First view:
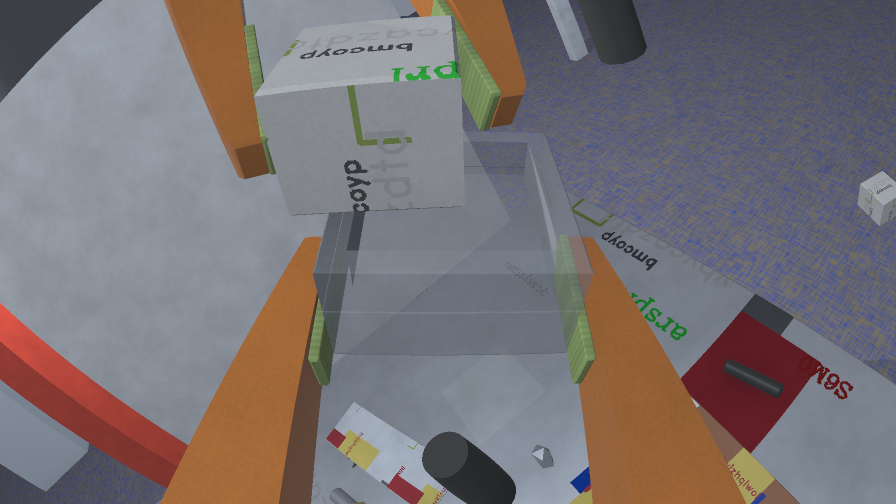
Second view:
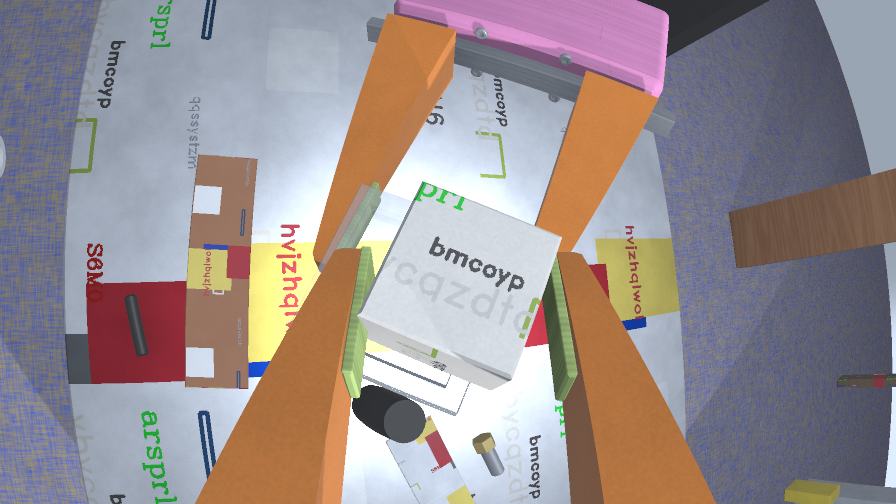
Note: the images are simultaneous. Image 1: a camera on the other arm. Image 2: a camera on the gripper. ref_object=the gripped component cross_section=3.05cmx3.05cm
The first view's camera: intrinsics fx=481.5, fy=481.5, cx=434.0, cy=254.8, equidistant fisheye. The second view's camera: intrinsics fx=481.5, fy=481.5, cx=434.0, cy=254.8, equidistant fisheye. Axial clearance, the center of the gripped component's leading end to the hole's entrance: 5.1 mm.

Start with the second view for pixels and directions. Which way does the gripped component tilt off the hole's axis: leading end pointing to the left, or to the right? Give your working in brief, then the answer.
Leading end at [453, 306]
20 mm back along its center line: [462, 280]
If it were straight, that would be at [456, 280]
The difference has a component of 6.3 px to the right
At about 5.09 px/mm, that's 6.3 / 5.09 = 1.2 mm
Its back end leans asin(1.2 / 20) = 3° that way, so its leading end points to the left
Answer: Left
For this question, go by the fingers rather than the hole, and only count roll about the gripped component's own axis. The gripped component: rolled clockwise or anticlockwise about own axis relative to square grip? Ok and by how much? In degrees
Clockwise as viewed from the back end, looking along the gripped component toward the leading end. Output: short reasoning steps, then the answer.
Across its leading end, its midline runs from [397, 283] to [510, 330]
Square in the fingers, that would run from [391, 304] to [514, 308]
So it's rolled about 21° clockwise
Answer: Clockwise, 21°
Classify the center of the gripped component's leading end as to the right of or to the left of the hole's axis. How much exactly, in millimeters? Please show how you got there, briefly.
Leading end at [453, 306], hole at [405, 289]
Gap along the axis ≈ 5.1 mm
Pushed straight in, it lands at [453, 312]
Its miss has a component of 46.2 px to the right
Scale that way ≈ 4.04 px/mm
Offset = 46.2 / 4.04 = 11.4 mm
Answer: Right, 11.4 mm
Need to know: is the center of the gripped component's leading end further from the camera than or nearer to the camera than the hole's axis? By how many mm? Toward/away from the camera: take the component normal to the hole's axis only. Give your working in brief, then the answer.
The second view: leading end at [453, 306], hole at [405, 289]
The first view: leading end at [383, 163], hole at [451, 187]
Let g be the gap along the axis, d the offset away from the second view's camera, and s the offset to the right in the second view
s ≈ 11.4 mm
In the second view it looks -6.7 mm out along the axis: 0.3 g + 0.94 d - 0.15 s = -6.7
In the first view it looks 4.4 mm out along the axis: 0.81 g - 0.51 d - 0.28 s = 4.4
Solving: g = 5.0 mm, d = -6.9 mm
Answer: Nearer, 6.9 mm
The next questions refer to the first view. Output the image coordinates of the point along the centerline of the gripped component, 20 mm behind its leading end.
[369, 68]
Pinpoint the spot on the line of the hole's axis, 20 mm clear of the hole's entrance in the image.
[453, 95]
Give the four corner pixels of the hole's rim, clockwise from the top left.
[369, 141], [528, 142], [559, 250], [346, 250]
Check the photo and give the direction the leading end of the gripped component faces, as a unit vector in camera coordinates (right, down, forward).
[0.06, 0.71, 0.70]
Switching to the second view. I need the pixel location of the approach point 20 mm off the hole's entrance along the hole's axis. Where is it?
[398, 260]
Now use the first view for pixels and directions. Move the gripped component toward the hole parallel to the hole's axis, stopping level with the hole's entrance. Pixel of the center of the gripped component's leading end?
[384, 184]
